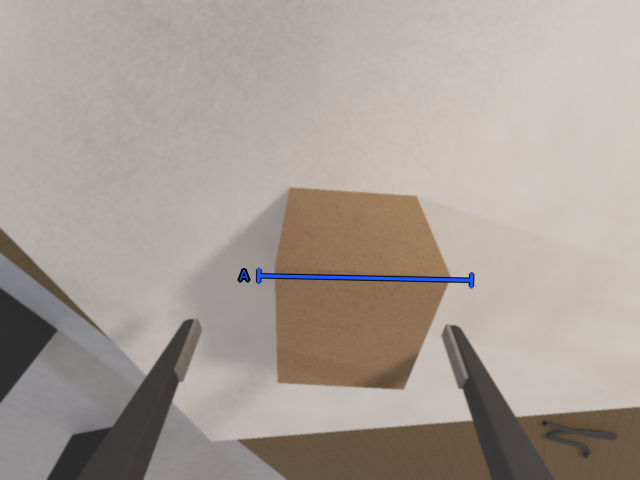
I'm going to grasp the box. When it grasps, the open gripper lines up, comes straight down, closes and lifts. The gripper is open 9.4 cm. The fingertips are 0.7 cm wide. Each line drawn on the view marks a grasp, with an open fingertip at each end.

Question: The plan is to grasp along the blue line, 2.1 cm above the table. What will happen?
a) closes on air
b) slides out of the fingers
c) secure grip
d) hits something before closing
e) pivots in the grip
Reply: c
